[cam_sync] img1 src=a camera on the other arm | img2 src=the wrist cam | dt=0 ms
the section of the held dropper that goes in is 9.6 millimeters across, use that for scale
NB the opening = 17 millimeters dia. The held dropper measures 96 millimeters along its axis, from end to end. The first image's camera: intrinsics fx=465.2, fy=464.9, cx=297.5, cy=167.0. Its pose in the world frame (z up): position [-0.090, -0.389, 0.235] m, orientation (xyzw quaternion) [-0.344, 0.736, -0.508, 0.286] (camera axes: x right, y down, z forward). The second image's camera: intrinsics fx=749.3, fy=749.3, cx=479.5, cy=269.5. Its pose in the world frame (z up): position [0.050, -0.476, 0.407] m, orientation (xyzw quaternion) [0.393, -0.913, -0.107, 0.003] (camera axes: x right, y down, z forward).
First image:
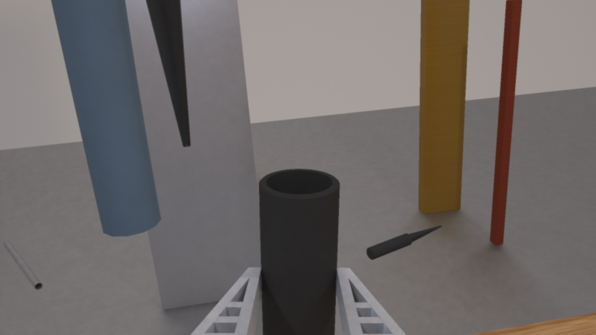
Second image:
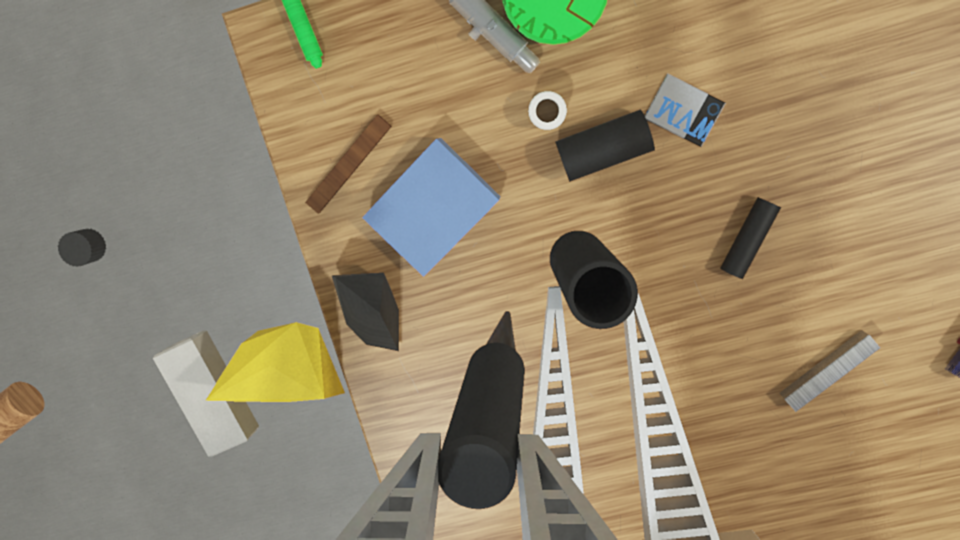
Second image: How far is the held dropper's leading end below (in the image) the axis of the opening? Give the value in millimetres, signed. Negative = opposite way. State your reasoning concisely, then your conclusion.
Tip at [507, 314], opening at [602, 295]
Gap along the axis ≈ 9.4 mm
Pushed straight in, it lands at [506, 305]
Its miss has a component of 10.7 px toward the bottom of the picture
Scale that way ≈ 3.35 px/mm
Offset = 10.7 / 3.35 = 3.2 mm
Answer: +3.2
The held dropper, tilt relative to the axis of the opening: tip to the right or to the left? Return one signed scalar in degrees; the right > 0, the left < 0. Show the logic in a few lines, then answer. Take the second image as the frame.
Tip at [507, 314]
50 mm back along its center line: [495, 374]
If it were straight, that would be at [514, 373]
The difference has a component of 19.1 px to the left
At about 4.68 px/mm, that's 19.1 / 4.68 = 4.1 mm
Its back end leans asin(4.1 / 50) = 5° that way, so its tip points to the right
Answer: +5
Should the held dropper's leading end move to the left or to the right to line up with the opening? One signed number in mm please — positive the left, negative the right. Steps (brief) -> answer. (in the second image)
Tip at [507, 314], opening at [602, 295]
Gap along the axis ≈ 9.4 mm
Pushed straight in, it lands at [506, 305]
Its miss has a component of 96.0 px to the left
Scale that way ≈ 3.44 px/mm
Offset = 96.0 / 3.44 = 27.9 mm
Answer: -27.9
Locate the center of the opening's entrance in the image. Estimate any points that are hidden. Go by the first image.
[299, 181]
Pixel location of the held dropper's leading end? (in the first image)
[186, 145]
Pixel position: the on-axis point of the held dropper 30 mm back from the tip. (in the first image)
[166, 20]
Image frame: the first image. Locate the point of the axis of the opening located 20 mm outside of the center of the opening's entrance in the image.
[299, 104]
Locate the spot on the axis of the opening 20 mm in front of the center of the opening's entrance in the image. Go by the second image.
[614, 312]
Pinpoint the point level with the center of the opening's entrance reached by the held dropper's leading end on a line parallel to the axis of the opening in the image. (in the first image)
[189, 181]
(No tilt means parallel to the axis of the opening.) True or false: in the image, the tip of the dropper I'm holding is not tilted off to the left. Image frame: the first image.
True
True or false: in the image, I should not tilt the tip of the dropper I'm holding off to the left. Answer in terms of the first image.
False
